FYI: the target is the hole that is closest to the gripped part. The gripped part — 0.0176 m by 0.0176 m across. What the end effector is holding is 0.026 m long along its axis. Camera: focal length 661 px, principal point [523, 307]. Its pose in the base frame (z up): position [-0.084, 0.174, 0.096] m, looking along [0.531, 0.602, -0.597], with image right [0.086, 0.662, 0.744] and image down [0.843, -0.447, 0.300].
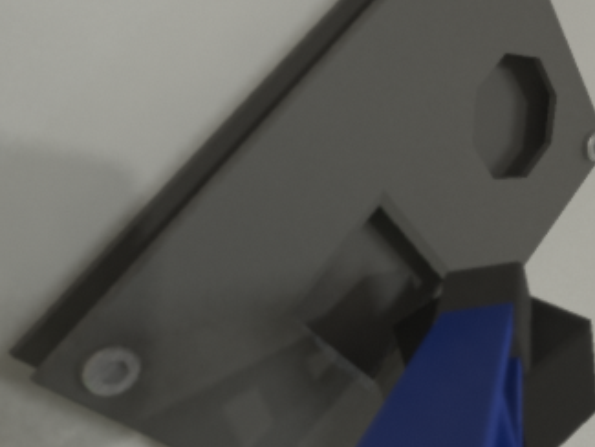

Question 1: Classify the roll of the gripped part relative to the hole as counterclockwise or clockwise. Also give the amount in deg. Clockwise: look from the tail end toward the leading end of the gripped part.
Clockwise, 24.3°
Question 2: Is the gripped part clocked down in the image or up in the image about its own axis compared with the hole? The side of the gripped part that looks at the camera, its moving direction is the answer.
Up
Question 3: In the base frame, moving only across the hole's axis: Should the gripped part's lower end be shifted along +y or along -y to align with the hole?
-y
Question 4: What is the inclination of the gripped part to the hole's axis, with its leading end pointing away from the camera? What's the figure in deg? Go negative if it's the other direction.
0.7
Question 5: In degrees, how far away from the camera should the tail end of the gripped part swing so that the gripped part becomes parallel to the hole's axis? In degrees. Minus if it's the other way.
0.7
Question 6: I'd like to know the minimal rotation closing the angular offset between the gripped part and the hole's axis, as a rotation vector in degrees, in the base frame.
[-1, 0, 0]
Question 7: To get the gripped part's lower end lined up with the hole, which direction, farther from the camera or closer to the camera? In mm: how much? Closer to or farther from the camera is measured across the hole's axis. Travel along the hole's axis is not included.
Closer, 7.1 mm
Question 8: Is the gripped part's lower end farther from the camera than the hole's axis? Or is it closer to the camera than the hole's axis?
Farther
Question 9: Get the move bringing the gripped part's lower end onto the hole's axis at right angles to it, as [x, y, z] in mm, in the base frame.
[-6.4, -3.5, 0.0]
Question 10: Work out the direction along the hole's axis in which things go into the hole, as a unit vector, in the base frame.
[0.00, 0.00, -1.00]
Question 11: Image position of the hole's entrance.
[379, 298]
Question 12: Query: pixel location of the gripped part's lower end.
[443, 339]
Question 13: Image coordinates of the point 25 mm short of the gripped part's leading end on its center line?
[556, 398]
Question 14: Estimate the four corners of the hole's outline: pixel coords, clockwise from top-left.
[383, 205], [448, 283], [376, 382], [293, 316]
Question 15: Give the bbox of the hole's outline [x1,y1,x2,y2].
[293, 205, 448, 382]
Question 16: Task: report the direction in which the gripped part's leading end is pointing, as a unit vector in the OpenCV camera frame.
[-0.73, -0.31, 0.61]
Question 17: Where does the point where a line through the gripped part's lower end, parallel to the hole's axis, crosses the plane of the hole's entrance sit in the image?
[402, 319]
